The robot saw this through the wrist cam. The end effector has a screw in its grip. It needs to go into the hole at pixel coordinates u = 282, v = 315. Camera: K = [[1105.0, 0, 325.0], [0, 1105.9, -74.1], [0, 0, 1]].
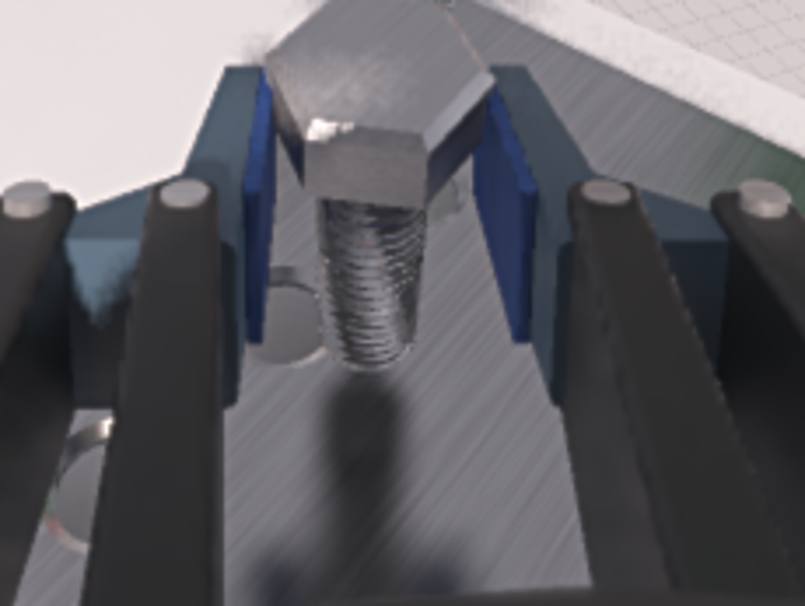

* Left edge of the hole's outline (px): [233, 314]
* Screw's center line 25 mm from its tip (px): [371, 235]
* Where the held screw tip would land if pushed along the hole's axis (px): [365, 368]
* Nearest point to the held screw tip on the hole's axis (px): [281, 274]
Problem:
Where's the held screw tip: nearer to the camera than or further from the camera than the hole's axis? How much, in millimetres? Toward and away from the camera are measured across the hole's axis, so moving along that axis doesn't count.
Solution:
10.1 mm nearer
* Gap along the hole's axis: 10.6 mm
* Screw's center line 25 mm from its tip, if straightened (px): [371, 219]
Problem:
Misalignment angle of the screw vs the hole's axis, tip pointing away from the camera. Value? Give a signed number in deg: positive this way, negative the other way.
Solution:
6
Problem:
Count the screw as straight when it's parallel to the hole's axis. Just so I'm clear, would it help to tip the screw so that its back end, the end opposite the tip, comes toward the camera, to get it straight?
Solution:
No
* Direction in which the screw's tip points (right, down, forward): [0.00, 0.77, 0.64]
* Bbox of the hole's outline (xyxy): [233, 275, 331, 358]
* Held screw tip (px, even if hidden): [367, 327]
